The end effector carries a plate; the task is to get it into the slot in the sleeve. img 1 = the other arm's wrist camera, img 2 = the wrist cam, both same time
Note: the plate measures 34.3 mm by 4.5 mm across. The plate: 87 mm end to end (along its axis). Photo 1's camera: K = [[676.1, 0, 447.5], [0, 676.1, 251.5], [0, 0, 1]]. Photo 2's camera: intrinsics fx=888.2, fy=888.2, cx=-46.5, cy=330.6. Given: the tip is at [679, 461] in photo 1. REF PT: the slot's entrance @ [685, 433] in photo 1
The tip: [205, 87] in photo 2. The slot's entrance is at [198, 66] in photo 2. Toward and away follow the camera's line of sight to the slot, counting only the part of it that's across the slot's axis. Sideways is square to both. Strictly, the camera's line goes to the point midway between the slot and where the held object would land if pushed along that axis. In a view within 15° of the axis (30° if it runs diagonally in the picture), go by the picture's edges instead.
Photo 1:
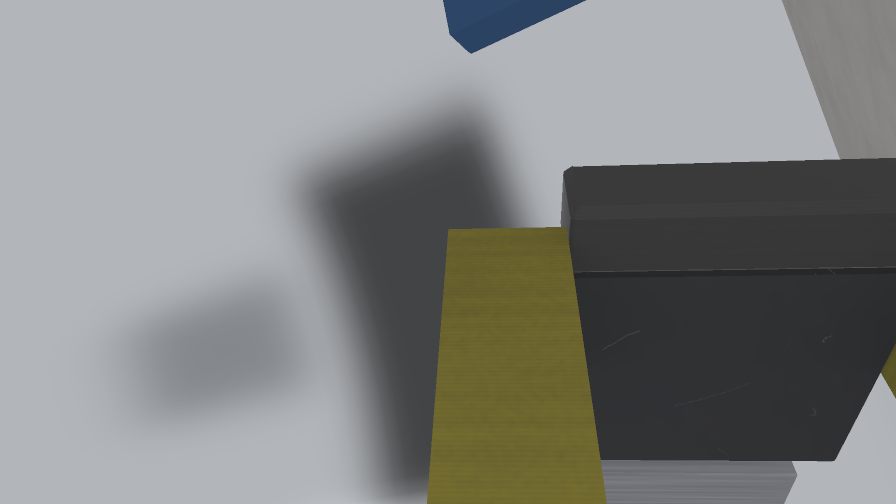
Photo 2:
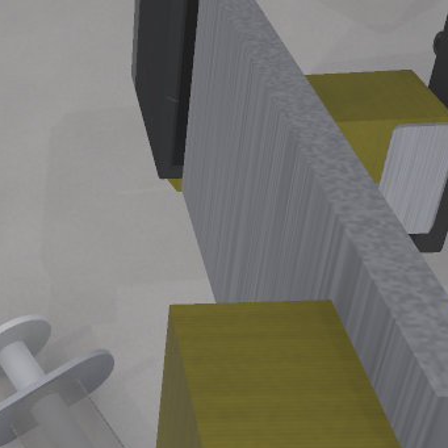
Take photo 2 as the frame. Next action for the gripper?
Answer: It's lined up and straight, so guide it straight in.
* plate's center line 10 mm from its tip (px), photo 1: [670, 495]
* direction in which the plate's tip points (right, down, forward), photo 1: [-0.06, -0.77, -0.63]
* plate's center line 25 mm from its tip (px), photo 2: [239, 166]
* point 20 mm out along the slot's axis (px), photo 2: [222, 122]
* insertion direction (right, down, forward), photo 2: [0.05, -0.62, 0.78]
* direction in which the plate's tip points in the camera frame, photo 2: [0.05, -0.62, 0.78]
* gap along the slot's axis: 7.4 mm
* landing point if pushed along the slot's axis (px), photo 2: [197, 68]
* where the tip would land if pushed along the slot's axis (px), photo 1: [687, 432]
